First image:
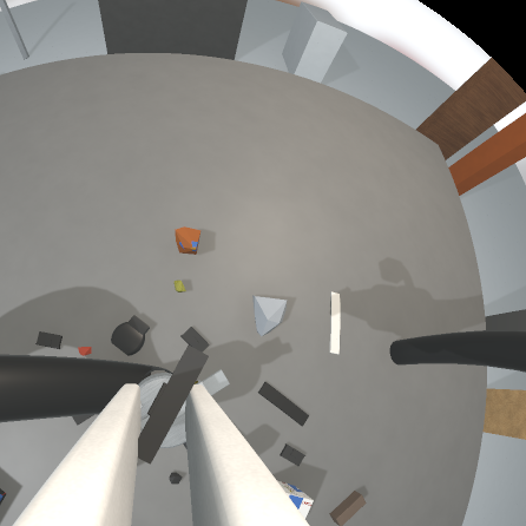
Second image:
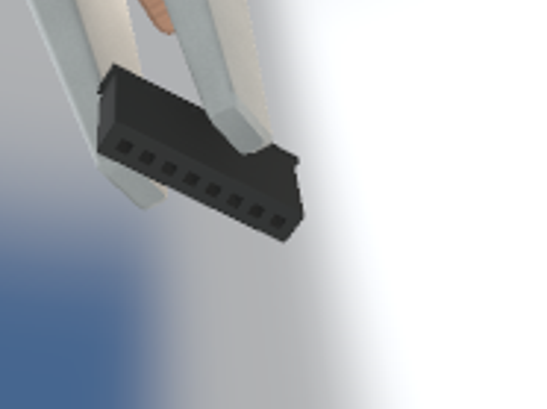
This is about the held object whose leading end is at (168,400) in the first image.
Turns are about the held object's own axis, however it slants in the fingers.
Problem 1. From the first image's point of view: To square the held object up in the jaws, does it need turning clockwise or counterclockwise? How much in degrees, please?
28° counterclockwise
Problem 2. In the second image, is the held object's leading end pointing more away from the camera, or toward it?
toward
